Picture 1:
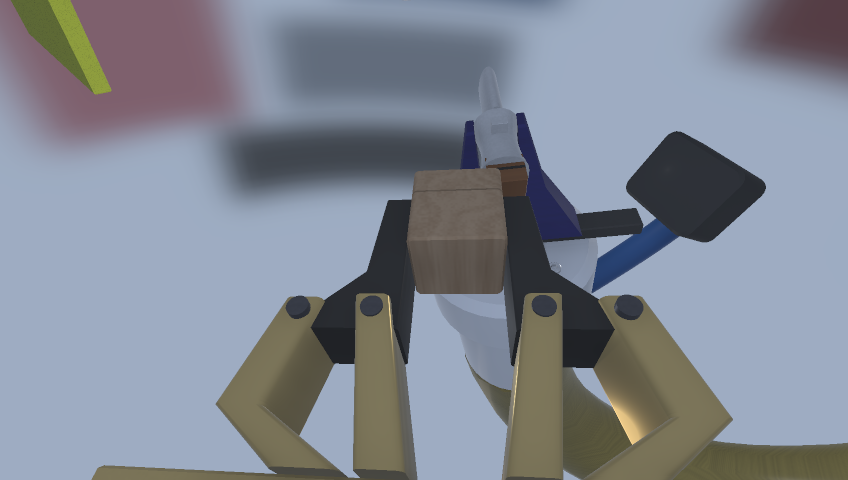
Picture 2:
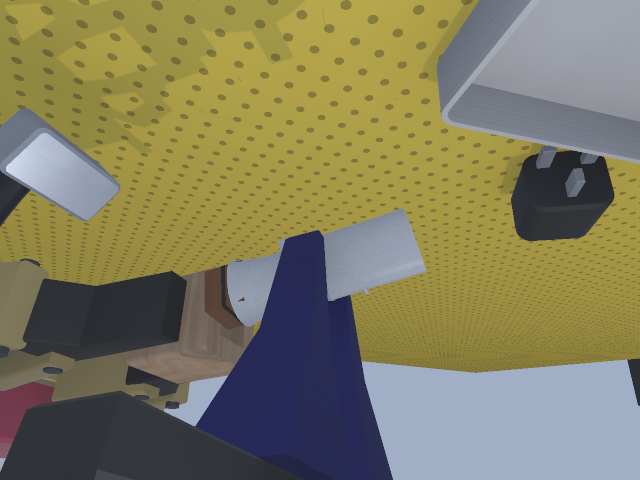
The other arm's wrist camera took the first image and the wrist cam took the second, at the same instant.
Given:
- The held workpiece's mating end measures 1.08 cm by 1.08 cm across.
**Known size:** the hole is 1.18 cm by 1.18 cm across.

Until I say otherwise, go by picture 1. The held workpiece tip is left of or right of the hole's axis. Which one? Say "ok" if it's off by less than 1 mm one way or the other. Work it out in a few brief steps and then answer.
Tip at [507, 193], hole at [457, 201]
Gap along the axis ≈ 3.6 mm
Pushed straight in, it lands at [508, 202]
Its miss has a component of 50.5 px right
Scale that way ≈ 3.6 px/mm
Offset = 50.5 / 3.6 = 14.0 mm
Answer: Right
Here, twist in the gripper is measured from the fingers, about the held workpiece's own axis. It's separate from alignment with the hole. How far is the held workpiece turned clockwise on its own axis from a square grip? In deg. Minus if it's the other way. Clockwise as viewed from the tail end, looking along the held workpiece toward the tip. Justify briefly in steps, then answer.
Across its tip, its midline runs from [489, 195] to [525, 192]
Square in the fingers, that would run from [489, 196] to [525, 190]
So it's rolled about 5° counterclockwise
Answer: -5
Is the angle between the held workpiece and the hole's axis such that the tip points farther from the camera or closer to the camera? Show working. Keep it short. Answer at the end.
Tip at [507, 193]
30 mm back along its center line: [494, 124]
If it were straight, that would be at [500, 134]
The difference has a component of 10.7 px closer to the camera
At about 2.61 px/mm, that's 10.7 / 2.61 = 4.1 mm
Its tail end leans asin(4.1 / 30) = 8° that way, so its tip points farther from the camera
Answer: Farther
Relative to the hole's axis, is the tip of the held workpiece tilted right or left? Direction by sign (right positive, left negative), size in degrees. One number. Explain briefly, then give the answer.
Tip at [507, 193]
30 mm back along its center line: [494, 124]
If it were straight, that would be at [500, 134]
The difference has a component of 5.6 px left
At about 3.06 px/mm, that's 5.6 / 3.06 = 1.8 mm
Its tail end leans asin(1.8 / 30) = 3° that way, so its tip points right
Answer: 3
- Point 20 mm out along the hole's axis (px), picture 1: [458, 158]
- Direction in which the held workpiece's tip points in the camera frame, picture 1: [0.02, 0.83, -0.56]
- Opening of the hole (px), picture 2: [233, 320]
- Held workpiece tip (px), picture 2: [215, 301]
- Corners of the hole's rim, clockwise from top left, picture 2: [223, 292], [245, 308], [243, 348], [219, 334]
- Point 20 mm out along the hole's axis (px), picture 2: [301, 306]
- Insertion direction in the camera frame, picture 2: [-0.93, 0.23, 0.28]
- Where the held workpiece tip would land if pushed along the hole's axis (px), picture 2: [202, 304]
